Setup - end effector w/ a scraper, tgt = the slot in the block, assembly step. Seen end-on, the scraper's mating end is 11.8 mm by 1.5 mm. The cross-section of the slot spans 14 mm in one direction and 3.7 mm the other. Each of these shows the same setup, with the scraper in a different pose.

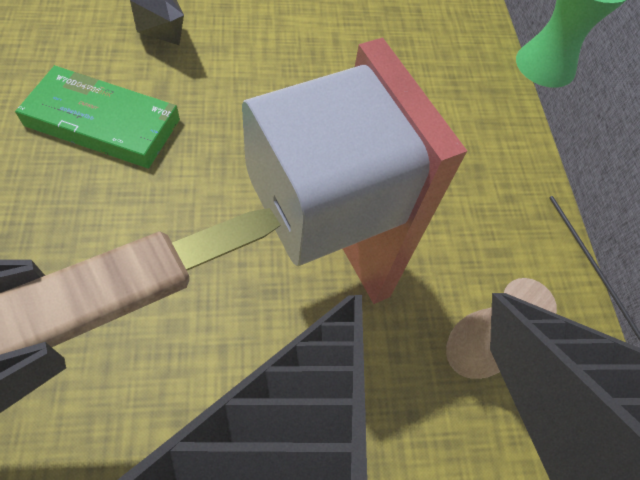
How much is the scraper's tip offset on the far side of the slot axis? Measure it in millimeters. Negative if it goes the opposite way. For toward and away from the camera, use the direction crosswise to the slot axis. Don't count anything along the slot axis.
-2
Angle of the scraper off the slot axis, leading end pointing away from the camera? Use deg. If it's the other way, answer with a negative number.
7
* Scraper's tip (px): (275, 216)
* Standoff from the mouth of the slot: 3 mm

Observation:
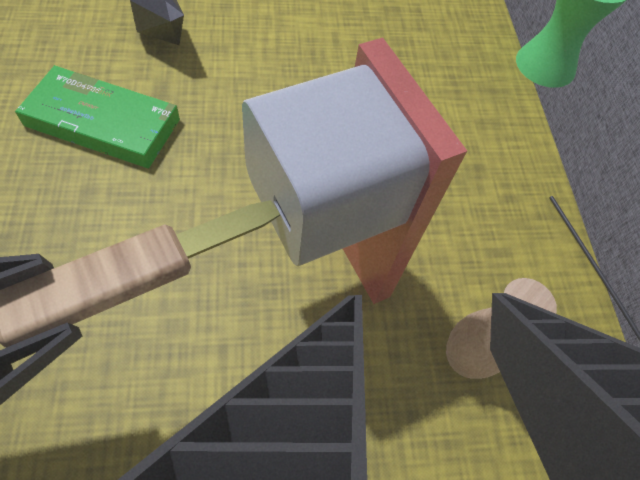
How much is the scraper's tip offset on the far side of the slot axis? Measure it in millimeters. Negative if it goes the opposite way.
5
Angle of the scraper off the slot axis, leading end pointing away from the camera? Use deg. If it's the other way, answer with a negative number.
1
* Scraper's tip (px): (275, 207)
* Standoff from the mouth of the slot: 0 mm

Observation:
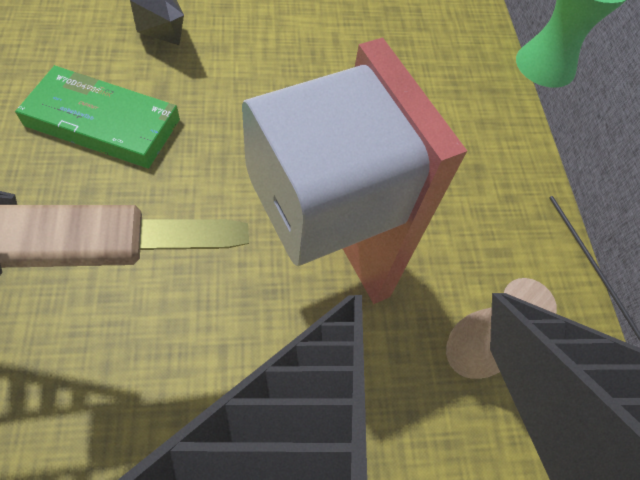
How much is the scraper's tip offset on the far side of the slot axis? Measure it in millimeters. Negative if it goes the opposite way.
0
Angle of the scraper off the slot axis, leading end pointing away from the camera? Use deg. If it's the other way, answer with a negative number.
-5
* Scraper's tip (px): (248, 233)
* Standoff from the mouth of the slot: 15 mm

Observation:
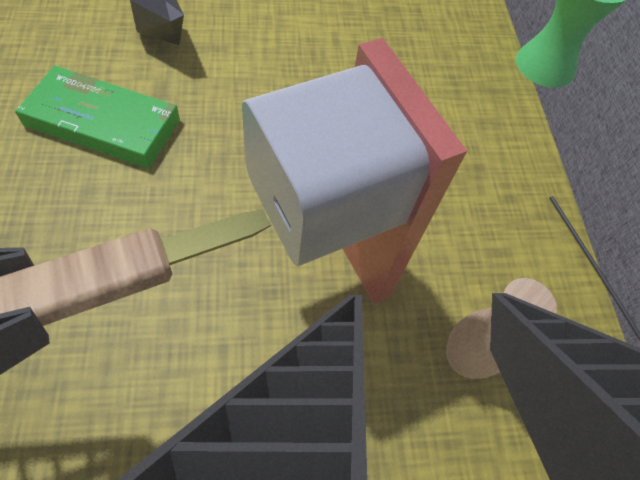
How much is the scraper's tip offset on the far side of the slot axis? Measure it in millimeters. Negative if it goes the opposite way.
-2
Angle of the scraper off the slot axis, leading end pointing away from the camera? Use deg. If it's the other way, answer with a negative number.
-2
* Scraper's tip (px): (267, 217)
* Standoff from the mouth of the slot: 7 mm

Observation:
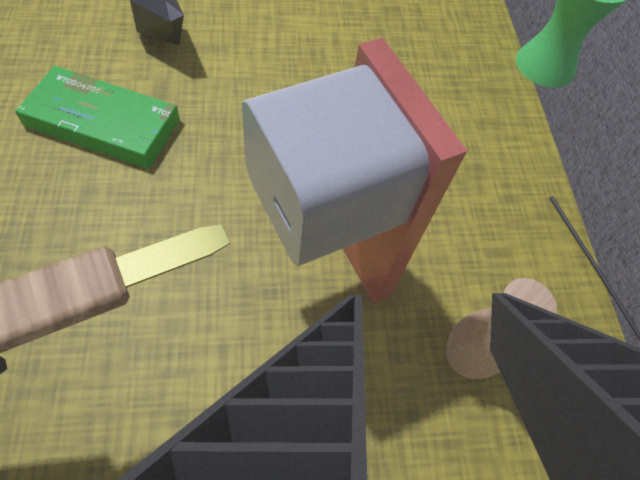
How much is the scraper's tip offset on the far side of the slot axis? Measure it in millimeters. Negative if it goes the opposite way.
0
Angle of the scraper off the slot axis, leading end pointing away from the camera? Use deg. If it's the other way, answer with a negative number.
0
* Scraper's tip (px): (225, 234)
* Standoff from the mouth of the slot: 23 mm

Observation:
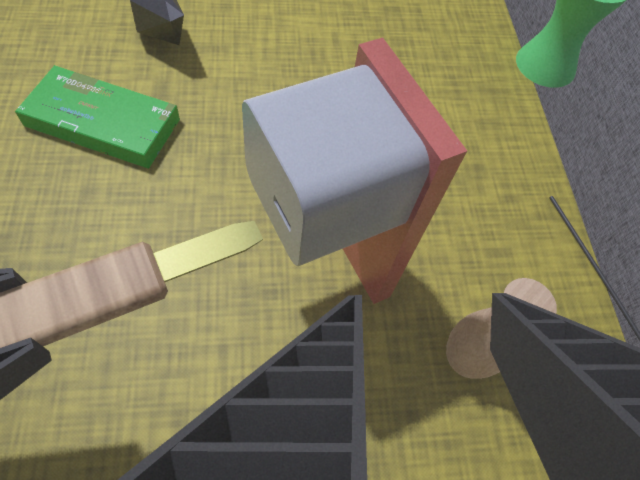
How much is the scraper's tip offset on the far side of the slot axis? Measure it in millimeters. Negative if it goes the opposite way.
2
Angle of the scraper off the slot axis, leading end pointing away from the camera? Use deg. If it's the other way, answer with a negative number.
0
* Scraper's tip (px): (258, 230)
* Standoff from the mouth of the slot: 10 mm

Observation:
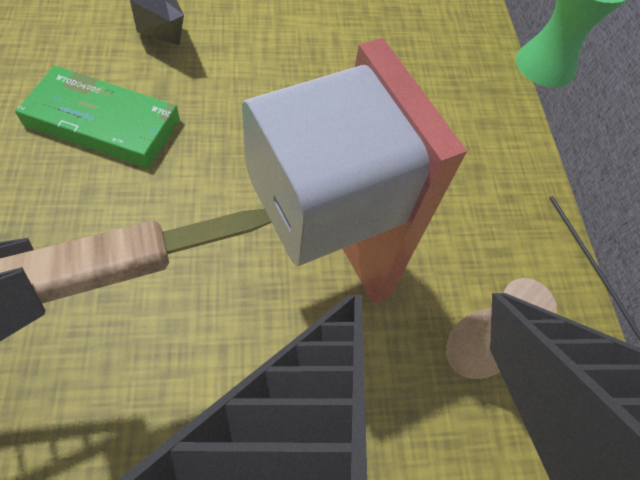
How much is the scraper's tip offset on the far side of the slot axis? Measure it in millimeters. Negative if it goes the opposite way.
-2
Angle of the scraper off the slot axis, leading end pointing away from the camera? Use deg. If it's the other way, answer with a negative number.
-4
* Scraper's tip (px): (268, 215)
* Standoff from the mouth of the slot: 6 mm

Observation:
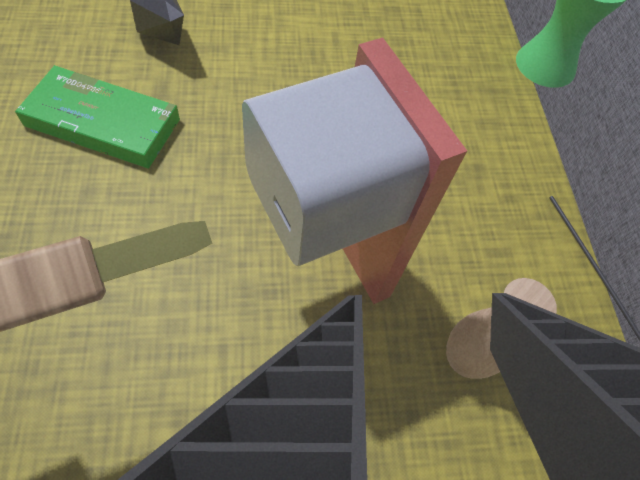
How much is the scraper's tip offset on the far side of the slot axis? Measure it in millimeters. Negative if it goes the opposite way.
-5
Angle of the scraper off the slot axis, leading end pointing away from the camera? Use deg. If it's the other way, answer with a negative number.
-2
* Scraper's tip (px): (208, 232)
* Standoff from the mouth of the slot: 29 mm
